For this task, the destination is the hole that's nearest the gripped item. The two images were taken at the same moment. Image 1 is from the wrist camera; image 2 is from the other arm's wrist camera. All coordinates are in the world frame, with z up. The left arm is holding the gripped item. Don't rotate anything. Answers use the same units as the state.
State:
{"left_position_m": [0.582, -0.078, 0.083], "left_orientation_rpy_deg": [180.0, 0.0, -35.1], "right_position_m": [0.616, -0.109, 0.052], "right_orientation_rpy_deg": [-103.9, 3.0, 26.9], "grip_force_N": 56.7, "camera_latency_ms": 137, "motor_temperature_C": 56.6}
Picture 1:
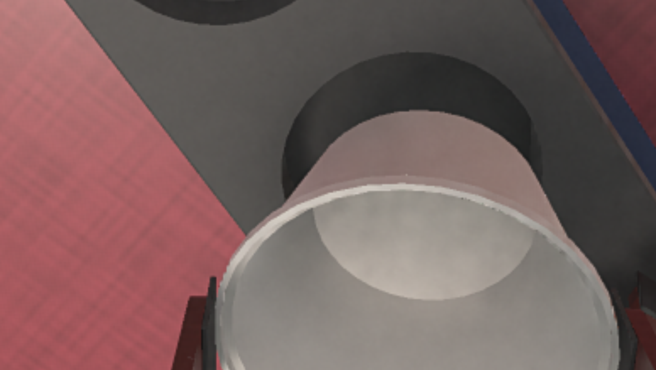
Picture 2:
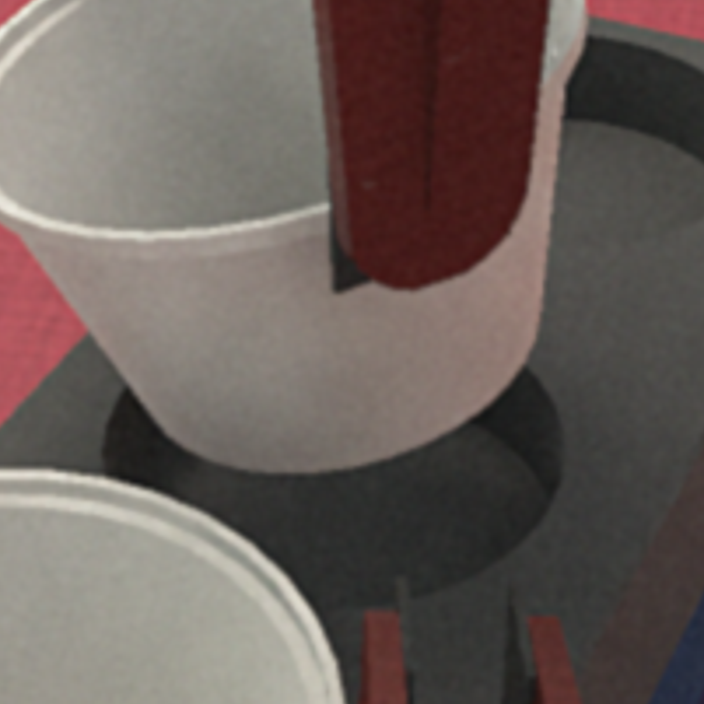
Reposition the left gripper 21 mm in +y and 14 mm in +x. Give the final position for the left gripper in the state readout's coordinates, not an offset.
[0.596, -0.057, 0.083]
